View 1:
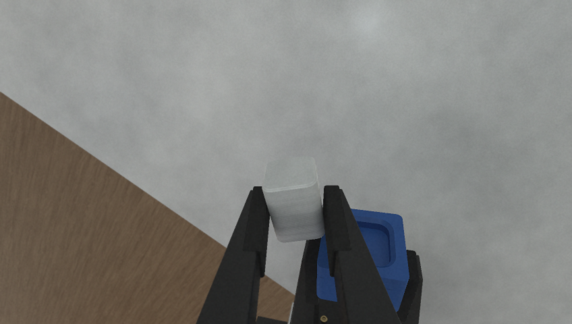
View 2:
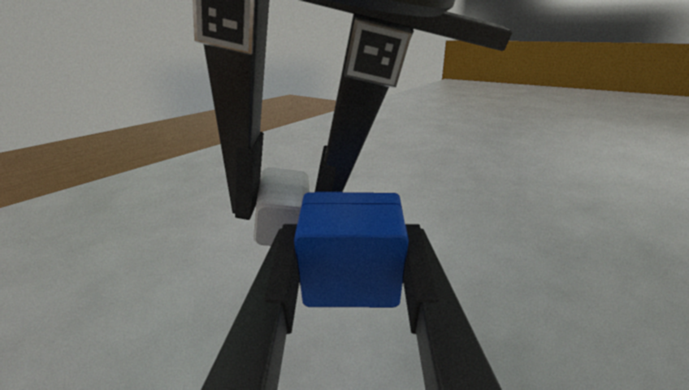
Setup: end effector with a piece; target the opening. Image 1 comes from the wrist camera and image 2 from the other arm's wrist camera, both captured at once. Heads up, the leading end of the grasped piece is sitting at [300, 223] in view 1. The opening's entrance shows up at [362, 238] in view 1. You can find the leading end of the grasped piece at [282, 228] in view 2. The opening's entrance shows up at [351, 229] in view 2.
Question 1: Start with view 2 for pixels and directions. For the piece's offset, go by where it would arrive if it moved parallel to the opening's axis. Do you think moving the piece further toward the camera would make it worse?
No

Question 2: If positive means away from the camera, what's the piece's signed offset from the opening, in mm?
+6.0 mm

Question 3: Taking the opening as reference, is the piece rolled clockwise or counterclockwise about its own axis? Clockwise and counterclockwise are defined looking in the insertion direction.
counterclockwise

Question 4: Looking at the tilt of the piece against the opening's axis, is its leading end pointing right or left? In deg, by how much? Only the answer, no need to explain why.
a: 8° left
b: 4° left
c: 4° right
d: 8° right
d

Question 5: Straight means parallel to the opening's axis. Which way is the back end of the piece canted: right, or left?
It's canted left.

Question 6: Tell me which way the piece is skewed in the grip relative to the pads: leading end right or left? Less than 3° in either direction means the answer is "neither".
right

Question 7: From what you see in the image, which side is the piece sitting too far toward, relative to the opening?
The left

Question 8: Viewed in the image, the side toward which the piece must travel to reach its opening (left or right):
Right

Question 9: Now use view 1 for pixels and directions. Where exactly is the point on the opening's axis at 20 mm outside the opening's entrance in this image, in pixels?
[367, 205]

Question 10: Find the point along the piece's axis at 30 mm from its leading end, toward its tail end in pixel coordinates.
[289, 171]

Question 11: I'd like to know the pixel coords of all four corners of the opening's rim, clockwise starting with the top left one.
[338, 215], [389, 222], [392, 265], [332, 256]

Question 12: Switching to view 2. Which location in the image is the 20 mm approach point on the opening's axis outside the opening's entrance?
[351, 200]

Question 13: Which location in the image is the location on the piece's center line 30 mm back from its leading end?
[283, 188]

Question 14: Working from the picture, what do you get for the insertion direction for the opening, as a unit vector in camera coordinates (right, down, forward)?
[-0.01, 0.58, -0.81]

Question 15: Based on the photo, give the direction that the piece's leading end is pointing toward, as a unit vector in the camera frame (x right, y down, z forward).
[0.13, 0.57, -0.81]

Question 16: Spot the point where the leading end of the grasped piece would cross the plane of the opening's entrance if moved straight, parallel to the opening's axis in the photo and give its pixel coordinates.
[281, 232]

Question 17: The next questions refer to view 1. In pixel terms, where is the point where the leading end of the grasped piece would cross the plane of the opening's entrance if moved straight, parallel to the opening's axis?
[300, 227]
